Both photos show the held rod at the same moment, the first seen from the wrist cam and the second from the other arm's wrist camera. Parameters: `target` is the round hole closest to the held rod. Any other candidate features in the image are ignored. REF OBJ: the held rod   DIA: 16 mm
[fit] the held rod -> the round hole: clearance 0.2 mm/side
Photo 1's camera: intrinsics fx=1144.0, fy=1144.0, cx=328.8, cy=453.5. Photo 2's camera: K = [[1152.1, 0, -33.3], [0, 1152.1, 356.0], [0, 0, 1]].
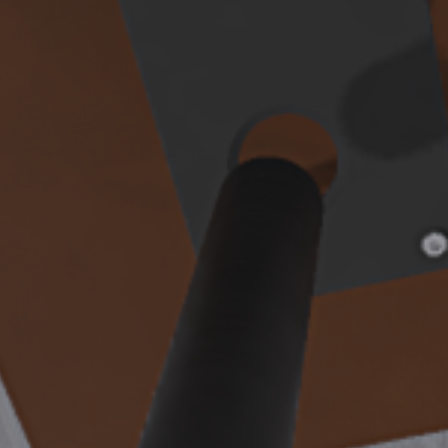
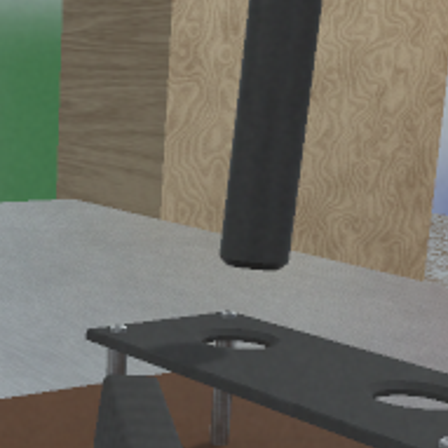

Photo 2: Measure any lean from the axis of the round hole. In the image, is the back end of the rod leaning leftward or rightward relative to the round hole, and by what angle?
Rightward, 2.6°
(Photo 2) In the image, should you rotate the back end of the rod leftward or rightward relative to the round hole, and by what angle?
Leftward, 2.6°
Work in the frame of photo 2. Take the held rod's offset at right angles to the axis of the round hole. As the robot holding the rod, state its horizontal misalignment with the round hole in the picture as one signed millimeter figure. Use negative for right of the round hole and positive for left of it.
-2.4 mm
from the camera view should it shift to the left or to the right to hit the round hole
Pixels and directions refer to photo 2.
to the left
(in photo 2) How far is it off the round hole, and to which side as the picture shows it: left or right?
2.4 mm to the right
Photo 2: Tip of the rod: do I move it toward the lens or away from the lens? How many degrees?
Away from the lens, 4.4°
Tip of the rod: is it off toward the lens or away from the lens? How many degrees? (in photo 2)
Toward the lens, 4.4°
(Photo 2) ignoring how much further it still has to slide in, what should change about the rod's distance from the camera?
make it closer
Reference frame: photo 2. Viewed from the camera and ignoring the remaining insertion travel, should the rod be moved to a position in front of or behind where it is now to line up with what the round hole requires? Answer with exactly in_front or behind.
in_front
